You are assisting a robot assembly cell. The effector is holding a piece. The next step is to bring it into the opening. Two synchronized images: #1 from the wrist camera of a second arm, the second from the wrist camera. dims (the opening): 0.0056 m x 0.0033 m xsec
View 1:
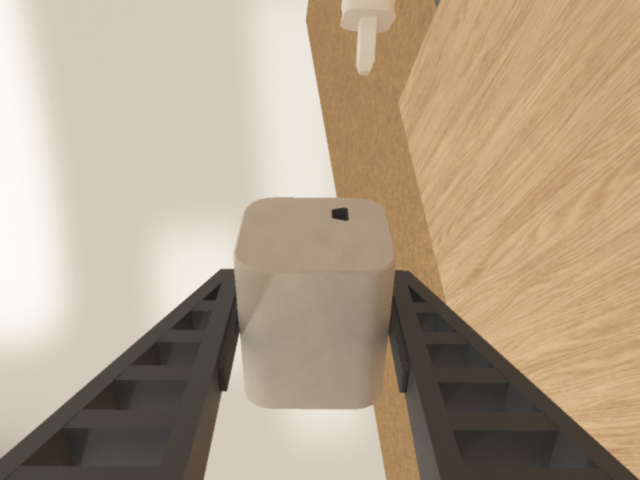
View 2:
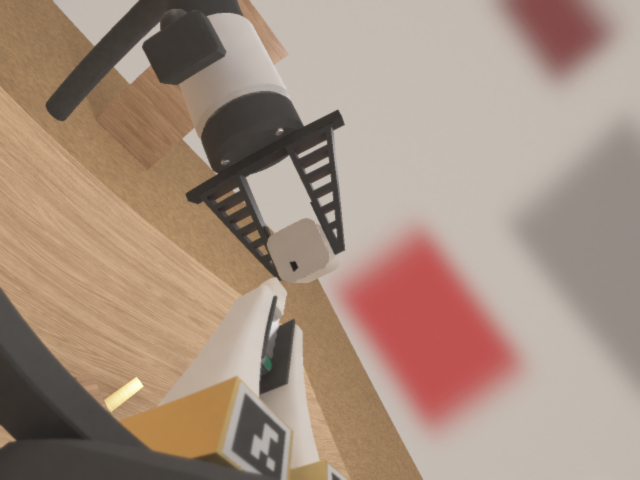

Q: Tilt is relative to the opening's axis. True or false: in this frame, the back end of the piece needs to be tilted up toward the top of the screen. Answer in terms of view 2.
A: True

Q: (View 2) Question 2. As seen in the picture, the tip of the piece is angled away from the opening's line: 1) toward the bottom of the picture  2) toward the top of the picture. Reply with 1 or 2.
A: 2

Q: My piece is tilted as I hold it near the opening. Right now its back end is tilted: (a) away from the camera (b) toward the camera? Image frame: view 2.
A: b

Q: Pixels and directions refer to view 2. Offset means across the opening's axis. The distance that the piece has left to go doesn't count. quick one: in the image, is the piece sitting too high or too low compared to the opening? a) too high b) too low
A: b

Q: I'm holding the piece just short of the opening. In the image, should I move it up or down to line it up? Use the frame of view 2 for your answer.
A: up

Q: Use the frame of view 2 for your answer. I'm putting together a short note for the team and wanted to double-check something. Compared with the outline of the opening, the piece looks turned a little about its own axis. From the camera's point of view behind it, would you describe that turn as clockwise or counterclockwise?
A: Counterclockwise

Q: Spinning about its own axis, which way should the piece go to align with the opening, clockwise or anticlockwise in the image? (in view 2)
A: It should go clockwise.
